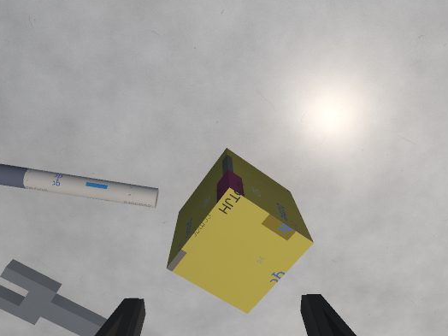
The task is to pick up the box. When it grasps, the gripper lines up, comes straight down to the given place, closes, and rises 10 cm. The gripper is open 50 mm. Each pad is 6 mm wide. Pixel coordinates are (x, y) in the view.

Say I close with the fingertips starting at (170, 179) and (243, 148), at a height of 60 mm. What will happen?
The fingers miss it, and close on air.
